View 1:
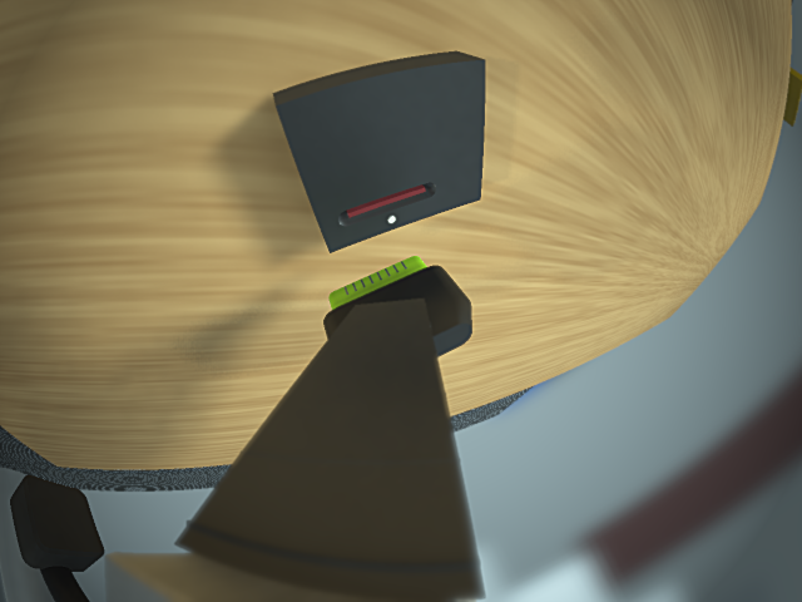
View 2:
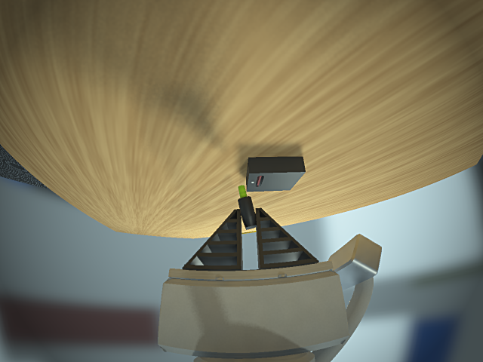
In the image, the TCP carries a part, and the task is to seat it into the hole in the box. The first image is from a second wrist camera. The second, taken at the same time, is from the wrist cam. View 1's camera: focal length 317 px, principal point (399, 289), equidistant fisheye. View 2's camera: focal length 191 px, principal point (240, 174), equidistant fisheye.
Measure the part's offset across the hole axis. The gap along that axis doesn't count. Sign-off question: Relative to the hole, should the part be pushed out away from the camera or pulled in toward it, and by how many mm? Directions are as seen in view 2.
Out away from the camera, 10.9 mm
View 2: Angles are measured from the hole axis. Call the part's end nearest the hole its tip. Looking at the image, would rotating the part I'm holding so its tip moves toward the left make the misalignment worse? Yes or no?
Yes
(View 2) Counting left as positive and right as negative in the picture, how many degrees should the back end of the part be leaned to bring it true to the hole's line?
11.0°
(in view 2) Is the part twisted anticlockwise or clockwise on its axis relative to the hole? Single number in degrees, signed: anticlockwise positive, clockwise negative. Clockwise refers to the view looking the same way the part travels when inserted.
3.3
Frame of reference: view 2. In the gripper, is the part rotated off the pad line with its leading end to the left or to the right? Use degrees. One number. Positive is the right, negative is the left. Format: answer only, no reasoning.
-10.7
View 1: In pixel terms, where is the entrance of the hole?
(388, 203)
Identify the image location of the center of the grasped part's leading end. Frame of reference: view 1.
(375, 279)
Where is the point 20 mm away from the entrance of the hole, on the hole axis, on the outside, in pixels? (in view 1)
(422, 253)
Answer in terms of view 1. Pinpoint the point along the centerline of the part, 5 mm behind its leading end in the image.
(380, 290)
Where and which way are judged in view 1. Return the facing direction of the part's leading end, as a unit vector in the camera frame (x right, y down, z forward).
[-0.35, -0.59, 0.73]
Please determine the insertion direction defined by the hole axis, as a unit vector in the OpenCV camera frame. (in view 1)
[-0.38, -0.71, 0.59]
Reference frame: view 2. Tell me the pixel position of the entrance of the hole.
(259, 181)
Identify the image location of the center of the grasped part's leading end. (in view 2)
(241, 190)
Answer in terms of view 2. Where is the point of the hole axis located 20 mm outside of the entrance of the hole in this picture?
(261, 206)
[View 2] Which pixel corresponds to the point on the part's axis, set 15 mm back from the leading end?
(246, 210)
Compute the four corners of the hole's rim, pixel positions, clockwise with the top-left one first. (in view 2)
(257, 175), (264, 175), (260, 186), (254, 186)
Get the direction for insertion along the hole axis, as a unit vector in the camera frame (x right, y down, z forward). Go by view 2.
[-0.03, -0.93, 0.36]
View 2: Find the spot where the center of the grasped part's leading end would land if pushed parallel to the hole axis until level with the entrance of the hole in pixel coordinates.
(241, 178)
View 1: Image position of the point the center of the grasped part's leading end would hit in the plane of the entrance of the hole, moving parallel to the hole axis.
(363, 255)
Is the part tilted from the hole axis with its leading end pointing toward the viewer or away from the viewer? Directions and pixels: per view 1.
Away
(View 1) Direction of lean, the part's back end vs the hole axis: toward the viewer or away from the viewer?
Toward
